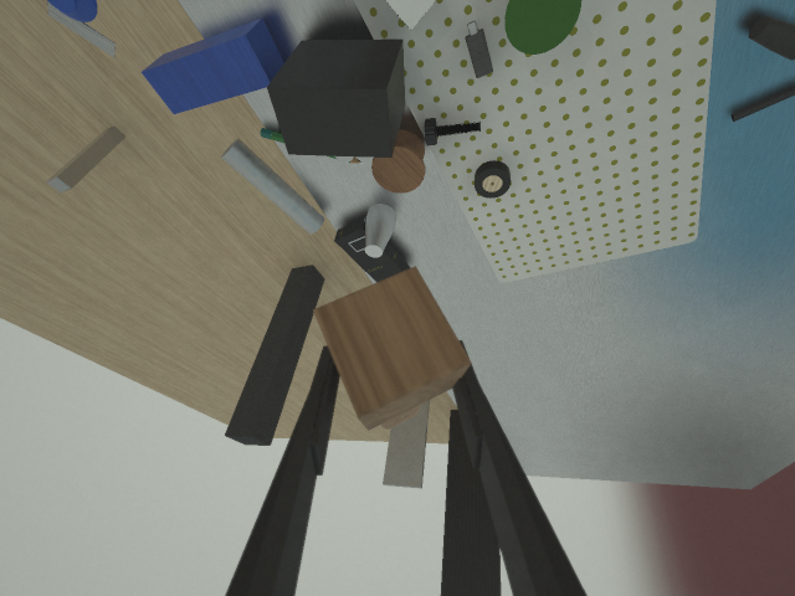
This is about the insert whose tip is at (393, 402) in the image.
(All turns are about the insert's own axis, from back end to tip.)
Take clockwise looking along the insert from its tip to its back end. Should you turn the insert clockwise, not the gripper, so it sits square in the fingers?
No
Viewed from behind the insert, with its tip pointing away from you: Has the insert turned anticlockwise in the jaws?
Yes
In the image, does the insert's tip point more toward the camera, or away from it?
Away
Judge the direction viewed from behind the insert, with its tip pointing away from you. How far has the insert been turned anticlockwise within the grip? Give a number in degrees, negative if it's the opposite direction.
23
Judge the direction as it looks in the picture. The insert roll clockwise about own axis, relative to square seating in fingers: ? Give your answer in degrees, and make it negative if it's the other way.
-23
